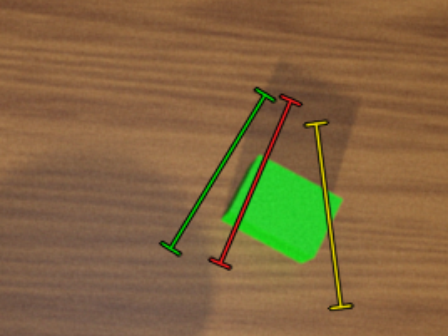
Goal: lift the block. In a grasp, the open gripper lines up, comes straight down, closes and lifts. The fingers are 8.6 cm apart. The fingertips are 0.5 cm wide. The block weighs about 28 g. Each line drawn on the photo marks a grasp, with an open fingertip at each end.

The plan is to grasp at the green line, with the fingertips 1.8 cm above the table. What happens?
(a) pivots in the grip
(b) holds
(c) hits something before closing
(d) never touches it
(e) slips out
d
